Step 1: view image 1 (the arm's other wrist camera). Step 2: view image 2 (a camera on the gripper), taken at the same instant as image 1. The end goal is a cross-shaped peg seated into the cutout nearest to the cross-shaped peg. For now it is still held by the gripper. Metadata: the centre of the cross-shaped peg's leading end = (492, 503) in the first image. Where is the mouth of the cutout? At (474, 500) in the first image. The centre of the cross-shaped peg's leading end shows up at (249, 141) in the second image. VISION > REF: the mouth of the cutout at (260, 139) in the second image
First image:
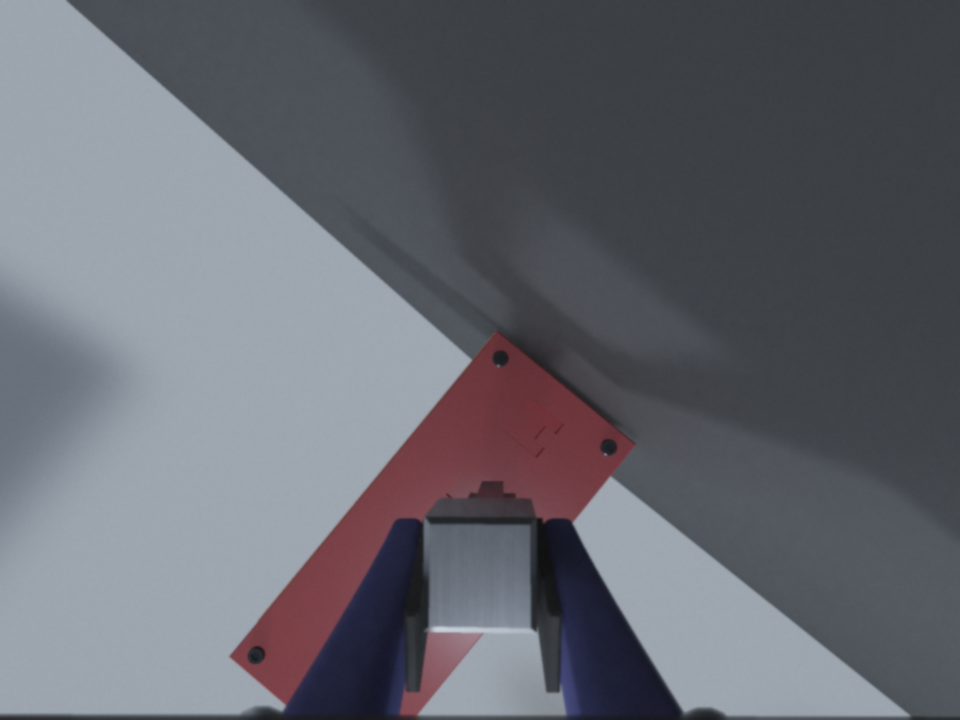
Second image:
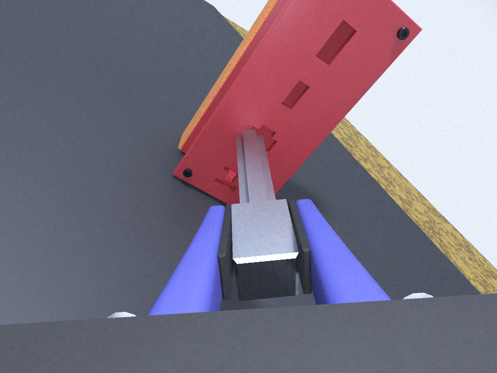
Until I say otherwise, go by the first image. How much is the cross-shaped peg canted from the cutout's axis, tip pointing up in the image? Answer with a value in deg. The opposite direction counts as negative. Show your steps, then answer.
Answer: Tip at (492, 503)
50 mm back along its center line: (486, 538)
If it were straight, that would be at (496, 546)
The difference has a component of 8.1 px up in the image
At about 5.25 px/mm, that's 8.1 / 5.25 = 1.5 mm
Its back end leans asin(1.5 / 50) = 2° that way, so its tip points down in the image
So: -2
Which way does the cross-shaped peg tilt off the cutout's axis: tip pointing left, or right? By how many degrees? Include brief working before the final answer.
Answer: Tip at (492, 503)
50 mm back along its center line: (486, 538)
If it were straight, that would be at (496, 546)
The difference has a component of 10.2 px left
At about 5.19 px/mm, that's 10.2 / 5.19 = 2.0 mm
Its back end leans asin(2.0 / 50) = 2° that way, so its tip points right
So: 2° right
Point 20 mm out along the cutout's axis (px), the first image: (473, 513)
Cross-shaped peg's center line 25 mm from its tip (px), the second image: (253, 170)
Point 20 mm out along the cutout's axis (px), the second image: (262, 161)
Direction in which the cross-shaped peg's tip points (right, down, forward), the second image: [-0.06, -0.57, 0.82]
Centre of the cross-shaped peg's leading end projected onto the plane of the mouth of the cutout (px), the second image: (249, 139)
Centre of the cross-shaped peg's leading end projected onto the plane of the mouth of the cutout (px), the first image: (492, 502)
